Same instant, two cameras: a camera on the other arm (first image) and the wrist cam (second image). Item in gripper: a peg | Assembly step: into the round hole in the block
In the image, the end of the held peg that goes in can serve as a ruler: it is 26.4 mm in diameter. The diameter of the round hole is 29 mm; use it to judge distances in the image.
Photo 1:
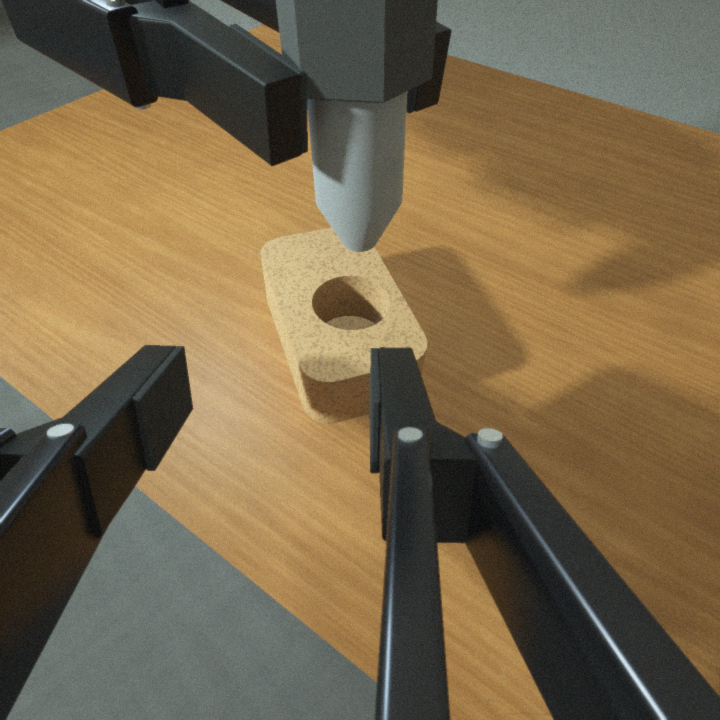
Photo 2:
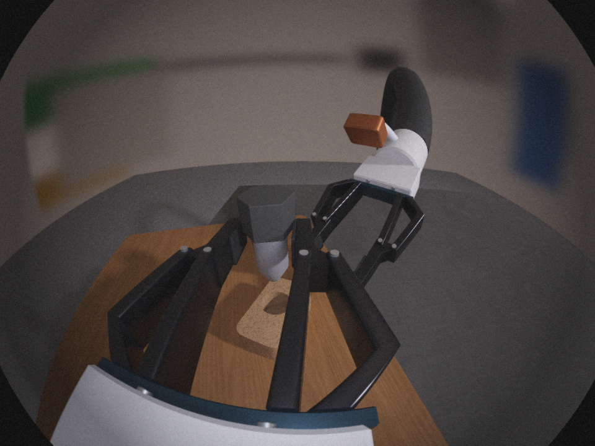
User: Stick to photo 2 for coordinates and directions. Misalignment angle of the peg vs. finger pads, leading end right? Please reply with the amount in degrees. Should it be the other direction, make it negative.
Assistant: 0

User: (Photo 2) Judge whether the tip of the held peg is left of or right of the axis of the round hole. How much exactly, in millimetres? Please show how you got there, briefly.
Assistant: Leading end at x=274, y=277, round hole at x=276, y=302
Gap along the axis ≈ 29.3 mm
Pushed straight in, it lands at x=276, y=299
Its miss has a component of 0.7 px right
Scale that way ≈ 1.06 px/mm
Offset = 0.7 / 1.06 = 0.7 mm
So: right, 0.7 mm

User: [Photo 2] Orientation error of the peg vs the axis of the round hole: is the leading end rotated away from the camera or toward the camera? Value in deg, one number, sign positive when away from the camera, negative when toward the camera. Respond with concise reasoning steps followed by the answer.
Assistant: If it were straight, the peg would be seen about 48° from end-on
It's seen about 44° from end-on
Its top leans 48 - 44 = 4° toward the camera, so its leading end points away from the camera
So: 4

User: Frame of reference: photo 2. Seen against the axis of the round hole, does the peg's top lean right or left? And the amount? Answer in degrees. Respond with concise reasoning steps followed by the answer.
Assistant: Leading end at x=274, y=277
50 mm back along its center line: x=268, y=228
If it were straight, that would be at x=269, y=225
The difference has a component of 1.1 px left
At about 1.38 px/mm, that's 1.1 / 1.38 = 0.8 mm
Its top leans asin(0.8 / 50) = 1° that way, so its leading end points right
So: left, 1°

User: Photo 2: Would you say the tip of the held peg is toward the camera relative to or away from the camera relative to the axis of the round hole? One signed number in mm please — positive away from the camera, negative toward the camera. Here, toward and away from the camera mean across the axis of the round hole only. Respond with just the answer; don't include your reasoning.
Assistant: 3.7

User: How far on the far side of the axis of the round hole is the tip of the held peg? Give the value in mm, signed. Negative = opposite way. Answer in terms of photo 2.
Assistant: 3.7
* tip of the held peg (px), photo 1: x=360, y=242
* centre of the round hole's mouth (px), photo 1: x=350, y=301
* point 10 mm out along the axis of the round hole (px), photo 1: x=351, y=281
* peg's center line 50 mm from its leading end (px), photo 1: x=356, y=76
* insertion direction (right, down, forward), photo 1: [-0.03, 0.64, 0.77]
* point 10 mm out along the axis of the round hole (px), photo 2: x=275, y=295
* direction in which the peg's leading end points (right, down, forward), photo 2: [0.00, 0.85, 0.53]
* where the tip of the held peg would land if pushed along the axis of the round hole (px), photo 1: x=357, y=307
